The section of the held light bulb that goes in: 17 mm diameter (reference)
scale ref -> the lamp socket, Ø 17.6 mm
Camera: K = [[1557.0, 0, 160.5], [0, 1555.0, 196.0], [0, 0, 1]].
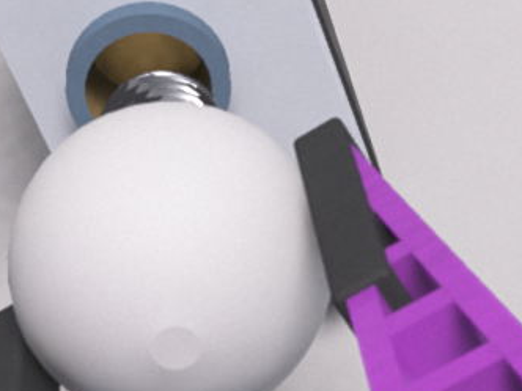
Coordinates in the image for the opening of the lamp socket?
(148, 90)

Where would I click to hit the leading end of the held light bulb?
(161, 126)

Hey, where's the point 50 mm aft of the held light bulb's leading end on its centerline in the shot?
(173, 316)

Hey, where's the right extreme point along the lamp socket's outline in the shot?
(212, 87)

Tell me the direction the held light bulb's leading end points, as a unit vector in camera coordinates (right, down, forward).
[-0.03, -0.44, 0.90]

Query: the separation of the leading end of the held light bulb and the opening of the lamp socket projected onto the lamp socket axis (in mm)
8 mm

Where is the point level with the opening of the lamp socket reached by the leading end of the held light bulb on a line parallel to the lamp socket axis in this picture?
(160, 98)

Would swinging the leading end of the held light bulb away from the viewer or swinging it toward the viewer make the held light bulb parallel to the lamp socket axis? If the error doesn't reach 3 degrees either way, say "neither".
toward

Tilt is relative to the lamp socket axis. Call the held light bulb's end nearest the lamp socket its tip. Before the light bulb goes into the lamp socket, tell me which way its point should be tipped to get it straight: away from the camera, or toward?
Toward

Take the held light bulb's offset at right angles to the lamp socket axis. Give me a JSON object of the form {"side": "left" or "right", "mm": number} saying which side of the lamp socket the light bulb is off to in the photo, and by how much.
{"side": "right", "mm": 2}

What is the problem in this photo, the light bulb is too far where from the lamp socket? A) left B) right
B

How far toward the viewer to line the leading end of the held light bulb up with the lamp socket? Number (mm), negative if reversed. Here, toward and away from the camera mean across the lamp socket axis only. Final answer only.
1

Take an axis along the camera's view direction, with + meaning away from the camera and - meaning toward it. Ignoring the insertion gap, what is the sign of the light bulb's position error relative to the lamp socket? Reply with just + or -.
+
